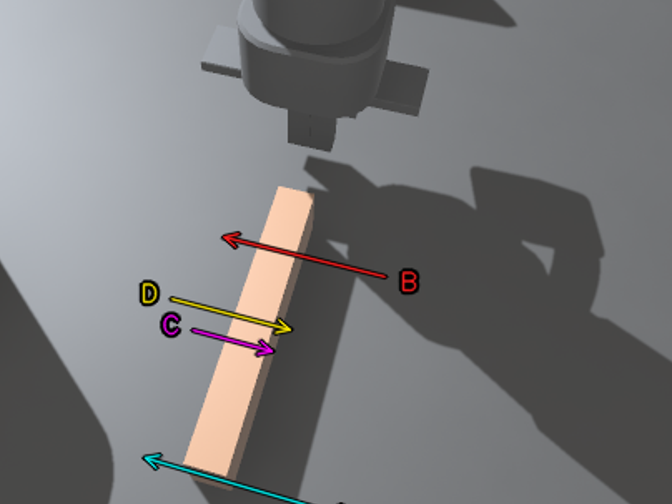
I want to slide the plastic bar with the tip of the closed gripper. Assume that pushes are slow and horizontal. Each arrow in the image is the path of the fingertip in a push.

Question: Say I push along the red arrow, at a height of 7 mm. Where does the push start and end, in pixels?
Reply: From [385, 276] to [224, 237]

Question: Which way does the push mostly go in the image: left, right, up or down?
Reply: left

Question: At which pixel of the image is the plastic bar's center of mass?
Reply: [256, 329]

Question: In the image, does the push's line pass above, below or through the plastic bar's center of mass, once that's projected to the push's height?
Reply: Above it

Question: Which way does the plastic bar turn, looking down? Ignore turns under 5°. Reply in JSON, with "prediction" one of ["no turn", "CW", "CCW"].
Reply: {"prediction": "CCW"}
